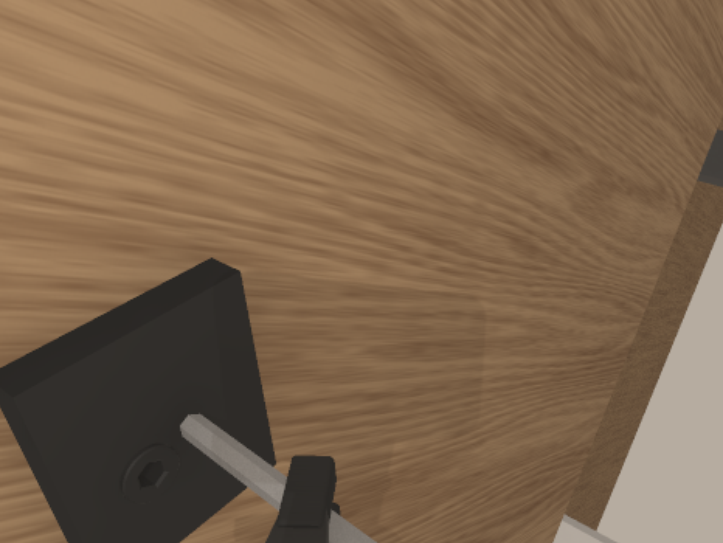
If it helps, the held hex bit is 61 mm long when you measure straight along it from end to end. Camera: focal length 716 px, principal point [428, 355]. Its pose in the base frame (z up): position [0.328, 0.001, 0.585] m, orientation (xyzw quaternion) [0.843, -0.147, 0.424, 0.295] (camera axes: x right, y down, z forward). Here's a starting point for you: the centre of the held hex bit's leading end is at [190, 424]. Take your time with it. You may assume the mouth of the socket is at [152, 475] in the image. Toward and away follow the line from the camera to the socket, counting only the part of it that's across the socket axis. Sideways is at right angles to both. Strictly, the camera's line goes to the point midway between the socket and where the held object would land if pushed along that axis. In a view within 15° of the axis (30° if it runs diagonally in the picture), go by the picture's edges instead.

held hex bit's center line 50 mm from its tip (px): [343, 539]
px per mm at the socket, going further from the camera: 3.0
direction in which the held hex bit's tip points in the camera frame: [-0.76, -0.38, 0.53]
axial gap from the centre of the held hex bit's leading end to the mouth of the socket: 0.4 mm
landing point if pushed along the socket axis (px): [189, 423]
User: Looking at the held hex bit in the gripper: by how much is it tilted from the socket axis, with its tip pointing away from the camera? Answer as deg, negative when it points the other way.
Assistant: 3
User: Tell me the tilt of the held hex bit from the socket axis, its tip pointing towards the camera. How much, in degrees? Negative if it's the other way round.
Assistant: -3
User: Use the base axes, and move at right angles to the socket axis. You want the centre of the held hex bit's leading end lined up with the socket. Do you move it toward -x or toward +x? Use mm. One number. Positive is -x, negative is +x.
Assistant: 11.7
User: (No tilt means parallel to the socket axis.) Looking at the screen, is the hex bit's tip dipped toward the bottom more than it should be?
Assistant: No
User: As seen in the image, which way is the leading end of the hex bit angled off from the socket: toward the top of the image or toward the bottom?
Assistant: top
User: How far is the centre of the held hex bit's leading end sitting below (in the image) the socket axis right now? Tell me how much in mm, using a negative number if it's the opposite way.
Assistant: -13.5
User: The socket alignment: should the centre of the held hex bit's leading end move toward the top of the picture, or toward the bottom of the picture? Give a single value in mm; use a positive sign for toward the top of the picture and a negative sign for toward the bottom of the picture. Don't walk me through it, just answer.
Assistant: -13.5
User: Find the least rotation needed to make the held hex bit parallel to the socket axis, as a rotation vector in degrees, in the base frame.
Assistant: [2, 4, 0]
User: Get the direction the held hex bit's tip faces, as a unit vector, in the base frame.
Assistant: [0.07, -0.03, -1.00]
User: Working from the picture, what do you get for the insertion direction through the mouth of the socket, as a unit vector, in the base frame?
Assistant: [0.00, 0.00, -1.00]
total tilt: 5 deg
